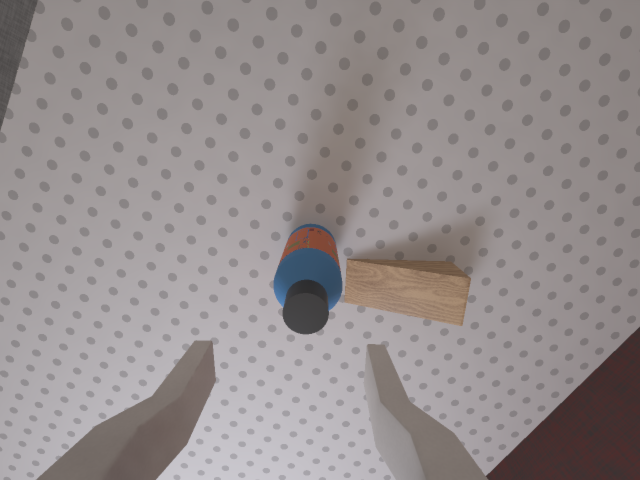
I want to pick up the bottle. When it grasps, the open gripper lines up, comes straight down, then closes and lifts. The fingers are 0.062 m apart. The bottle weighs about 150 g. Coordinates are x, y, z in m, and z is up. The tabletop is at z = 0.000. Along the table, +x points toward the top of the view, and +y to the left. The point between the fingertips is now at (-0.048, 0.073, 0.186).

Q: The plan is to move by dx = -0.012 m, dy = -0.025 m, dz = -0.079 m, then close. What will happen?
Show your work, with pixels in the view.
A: Open fingertips: (292, 298) and (384, 300)
Their height above the table: 0.107 m
Way in: a finger hits the bottle at (289, 327).
Answer: A finger hits the bottle on the way in.

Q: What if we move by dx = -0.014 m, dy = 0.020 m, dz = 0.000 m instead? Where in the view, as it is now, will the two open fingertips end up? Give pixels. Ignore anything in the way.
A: (170, 389) and (317, 392)

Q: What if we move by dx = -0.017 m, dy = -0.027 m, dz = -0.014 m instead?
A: (284, 371) and (415, 374)
